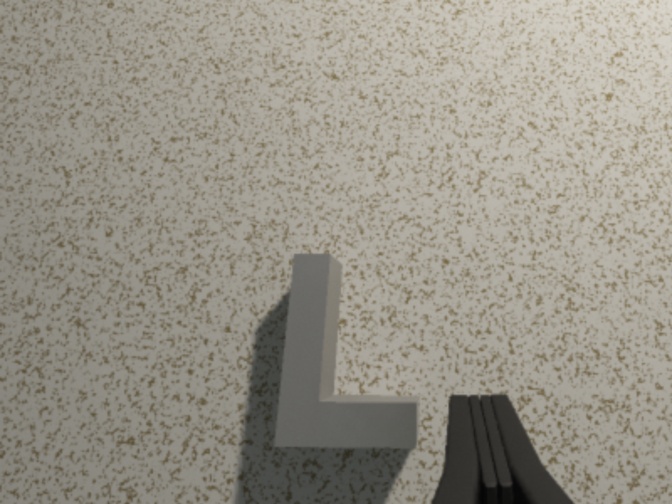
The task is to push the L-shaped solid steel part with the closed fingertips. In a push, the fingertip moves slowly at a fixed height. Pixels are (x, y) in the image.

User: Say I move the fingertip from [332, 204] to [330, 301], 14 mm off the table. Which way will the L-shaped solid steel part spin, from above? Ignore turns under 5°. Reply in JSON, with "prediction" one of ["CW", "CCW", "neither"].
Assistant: {"prediction": "neither"}

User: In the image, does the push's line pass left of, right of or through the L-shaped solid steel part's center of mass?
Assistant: Through it

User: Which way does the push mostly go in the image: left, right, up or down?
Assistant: down
